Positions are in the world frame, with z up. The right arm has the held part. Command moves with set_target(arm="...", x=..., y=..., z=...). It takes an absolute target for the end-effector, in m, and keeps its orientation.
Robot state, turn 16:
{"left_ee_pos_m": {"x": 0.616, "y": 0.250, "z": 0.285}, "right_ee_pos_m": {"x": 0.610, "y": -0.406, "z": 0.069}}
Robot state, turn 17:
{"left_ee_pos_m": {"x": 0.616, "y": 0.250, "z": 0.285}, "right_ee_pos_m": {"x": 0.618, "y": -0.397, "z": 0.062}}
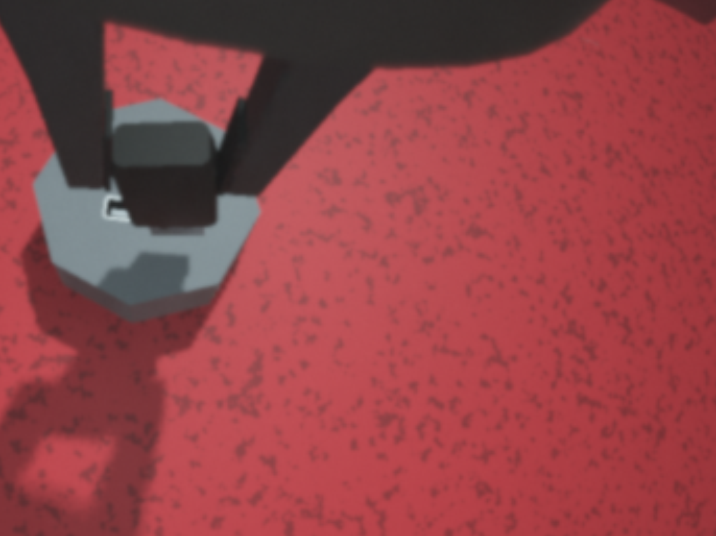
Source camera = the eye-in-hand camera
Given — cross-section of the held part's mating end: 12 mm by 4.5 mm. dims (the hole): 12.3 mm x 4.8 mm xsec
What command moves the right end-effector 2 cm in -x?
set_target(arm="right", x=0.598, y=-0.397, z=0.062)
